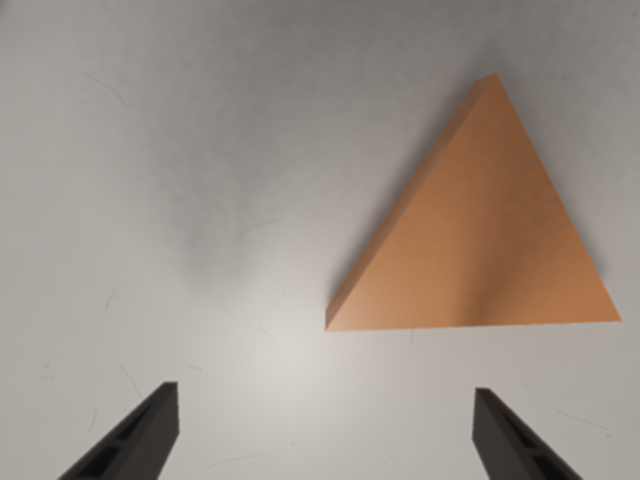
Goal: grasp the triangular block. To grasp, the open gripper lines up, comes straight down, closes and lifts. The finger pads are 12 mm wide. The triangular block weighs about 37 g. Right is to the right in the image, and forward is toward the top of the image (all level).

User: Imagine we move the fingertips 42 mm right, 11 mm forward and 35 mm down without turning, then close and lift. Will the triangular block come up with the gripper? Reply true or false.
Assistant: false

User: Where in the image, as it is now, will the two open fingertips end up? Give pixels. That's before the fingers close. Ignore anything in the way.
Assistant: [368, 306] and [600, 310]

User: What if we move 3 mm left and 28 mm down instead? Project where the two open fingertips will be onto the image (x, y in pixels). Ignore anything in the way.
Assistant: [197, 356] and [436, 360]

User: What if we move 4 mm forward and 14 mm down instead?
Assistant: [194, 364] and [458, 369]
